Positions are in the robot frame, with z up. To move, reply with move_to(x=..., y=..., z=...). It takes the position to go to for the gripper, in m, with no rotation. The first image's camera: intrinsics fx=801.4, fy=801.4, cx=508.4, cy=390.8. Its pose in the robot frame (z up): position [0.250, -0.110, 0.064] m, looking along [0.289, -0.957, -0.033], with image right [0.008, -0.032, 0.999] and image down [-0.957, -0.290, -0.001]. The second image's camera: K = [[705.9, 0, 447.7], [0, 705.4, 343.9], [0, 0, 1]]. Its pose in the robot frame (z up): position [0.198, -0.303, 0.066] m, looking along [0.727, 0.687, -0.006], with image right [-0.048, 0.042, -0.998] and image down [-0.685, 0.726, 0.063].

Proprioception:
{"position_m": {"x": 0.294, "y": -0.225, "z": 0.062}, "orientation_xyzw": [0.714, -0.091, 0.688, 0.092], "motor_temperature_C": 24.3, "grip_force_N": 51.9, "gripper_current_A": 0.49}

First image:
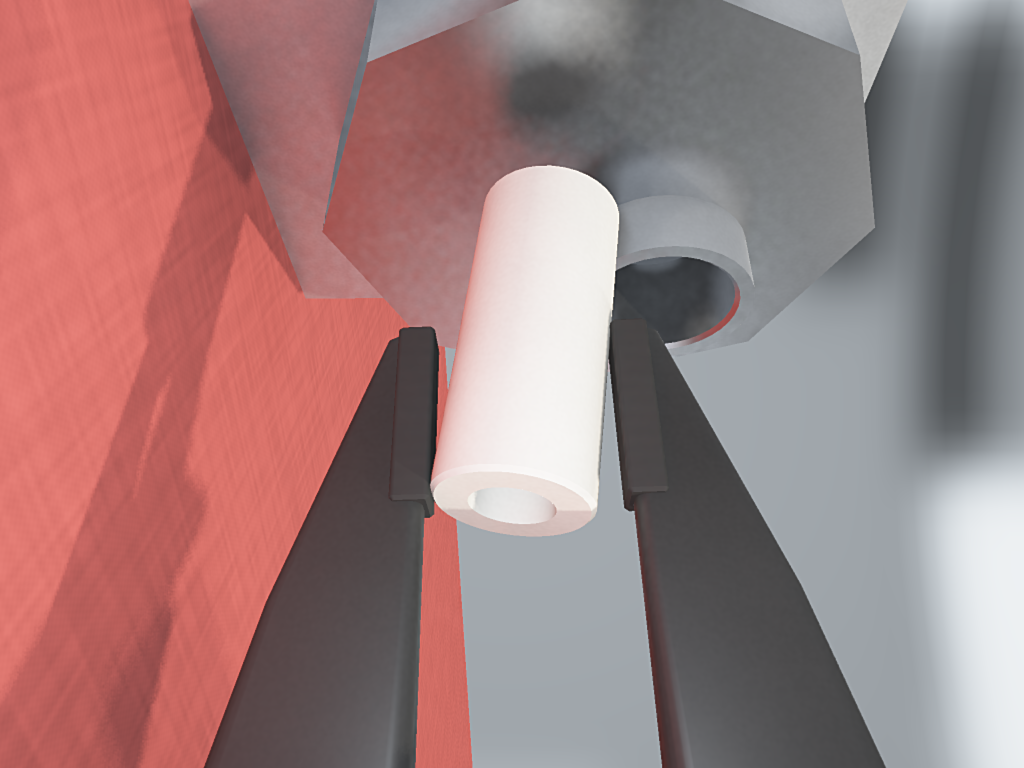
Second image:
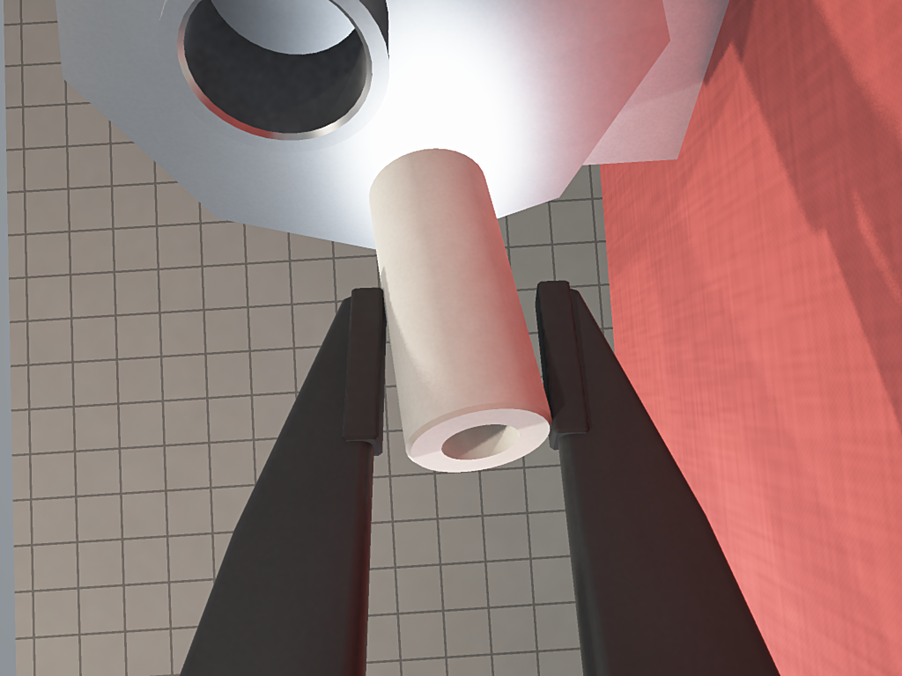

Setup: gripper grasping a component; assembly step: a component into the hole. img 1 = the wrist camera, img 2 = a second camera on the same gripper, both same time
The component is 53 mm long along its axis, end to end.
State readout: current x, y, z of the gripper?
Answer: {"x": 0.294, "y": -0.225, "z": 0.062}
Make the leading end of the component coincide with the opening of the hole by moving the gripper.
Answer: move_to(x=0.289, y=-0.253, z=0.085)
